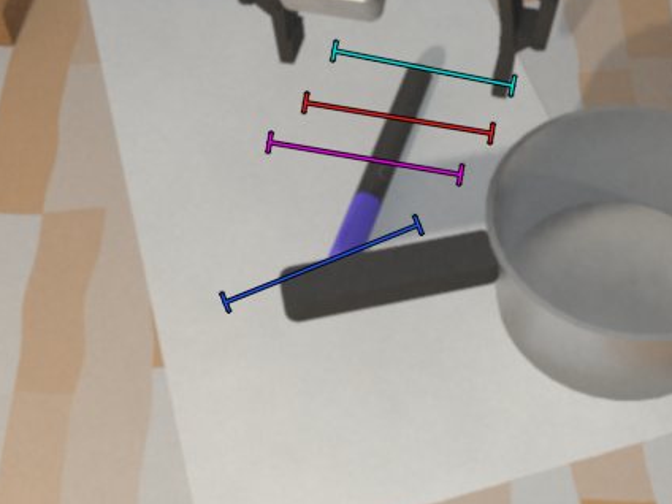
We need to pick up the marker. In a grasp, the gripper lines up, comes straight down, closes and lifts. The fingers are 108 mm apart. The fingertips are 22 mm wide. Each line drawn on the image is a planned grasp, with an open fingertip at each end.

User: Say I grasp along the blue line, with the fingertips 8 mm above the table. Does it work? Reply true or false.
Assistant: false
